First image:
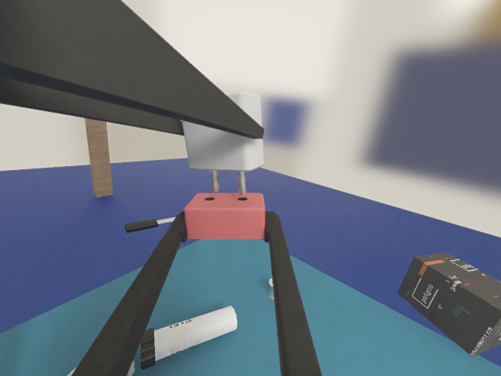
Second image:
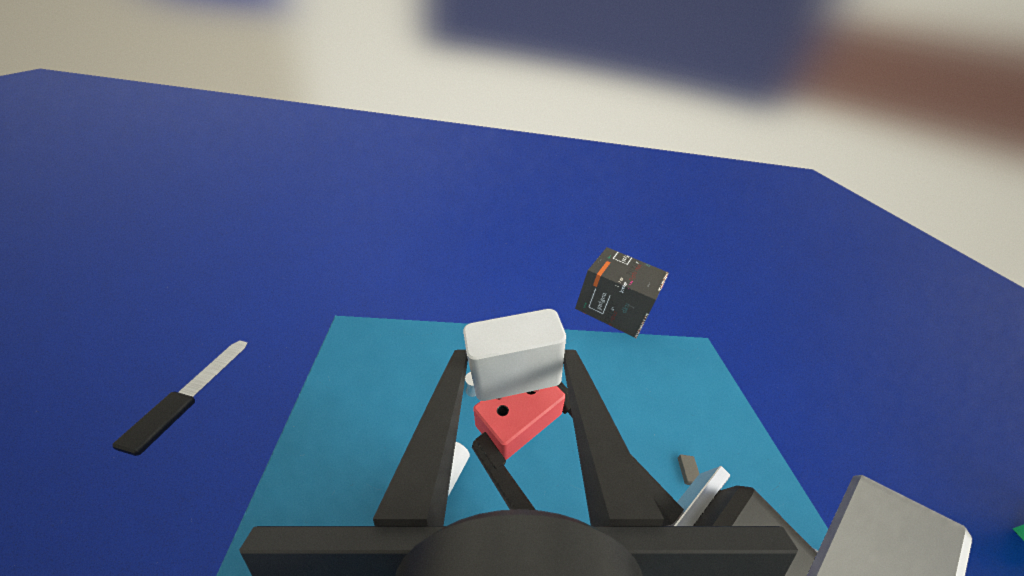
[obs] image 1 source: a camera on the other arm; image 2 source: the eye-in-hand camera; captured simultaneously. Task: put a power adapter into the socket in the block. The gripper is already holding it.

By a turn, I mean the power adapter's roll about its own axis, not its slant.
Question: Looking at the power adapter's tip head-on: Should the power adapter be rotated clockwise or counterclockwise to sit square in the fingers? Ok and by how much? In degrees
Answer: counterclockwise, 12°
